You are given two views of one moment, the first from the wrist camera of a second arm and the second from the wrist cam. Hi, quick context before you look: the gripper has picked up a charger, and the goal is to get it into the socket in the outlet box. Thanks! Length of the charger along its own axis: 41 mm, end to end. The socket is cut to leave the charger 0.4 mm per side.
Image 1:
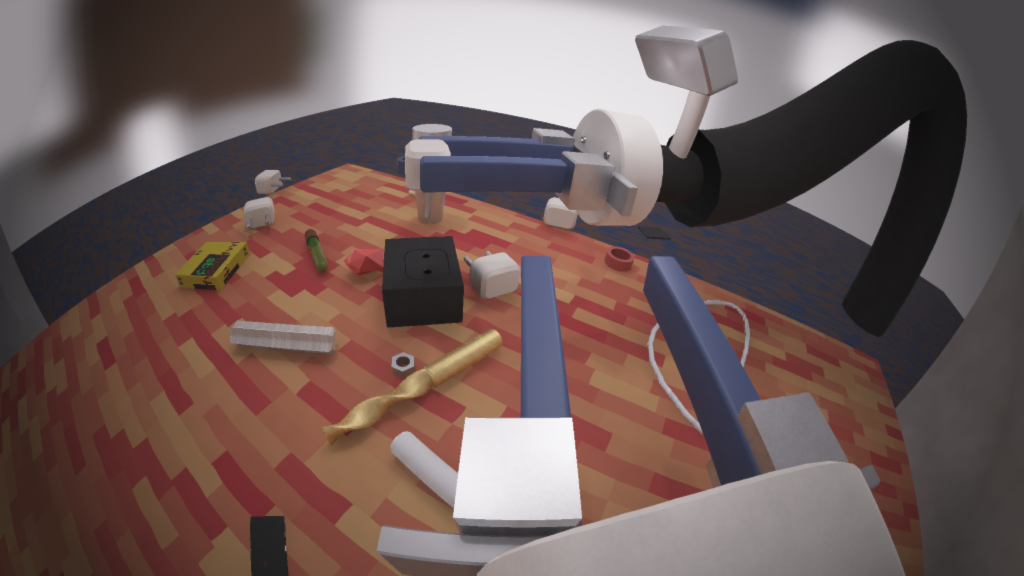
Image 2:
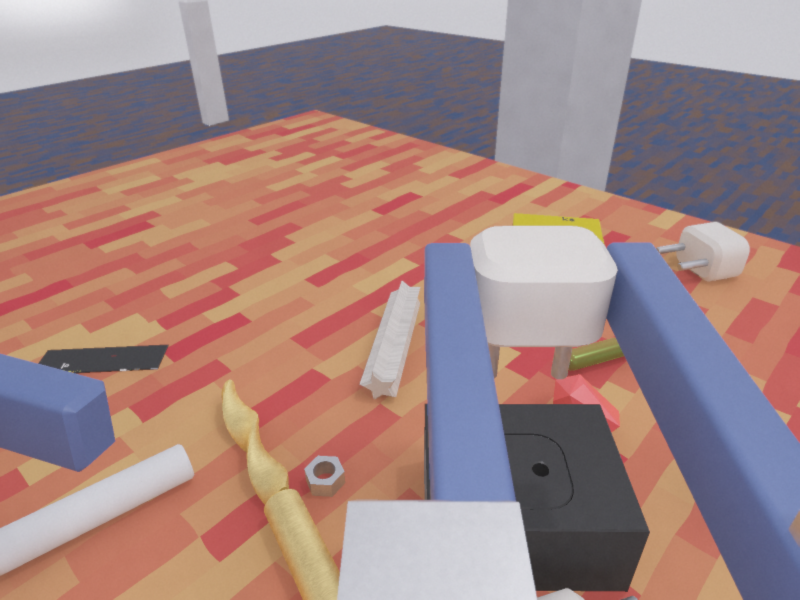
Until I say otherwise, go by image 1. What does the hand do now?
It's lined up and straight, so guide it straight in.
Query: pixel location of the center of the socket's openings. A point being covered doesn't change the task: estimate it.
[426, 263]
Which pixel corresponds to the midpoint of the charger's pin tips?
[426, 210]
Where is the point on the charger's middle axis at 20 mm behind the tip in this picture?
[426, 179]
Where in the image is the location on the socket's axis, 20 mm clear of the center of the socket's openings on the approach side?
[426, 236]
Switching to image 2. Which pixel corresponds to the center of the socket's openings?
[510, 468]
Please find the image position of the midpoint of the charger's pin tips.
[523, 375]
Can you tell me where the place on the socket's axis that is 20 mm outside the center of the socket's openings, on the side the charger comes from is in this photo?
[516, 423]
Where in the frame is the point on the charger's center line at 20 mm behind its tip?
[532, 316]
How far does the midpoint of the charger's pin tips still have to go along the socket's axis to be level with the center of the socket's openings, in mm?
38.5 mm
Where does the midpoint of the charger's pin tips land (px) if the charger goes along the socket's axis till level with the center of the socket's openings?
[510, 469]
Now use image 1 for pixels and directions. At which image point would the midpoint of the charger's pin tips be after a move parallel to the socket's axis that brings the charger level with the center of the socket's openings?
[426, 263]
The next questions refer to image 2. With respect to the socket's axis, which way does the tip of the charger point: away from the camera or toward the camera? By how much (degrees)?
0°
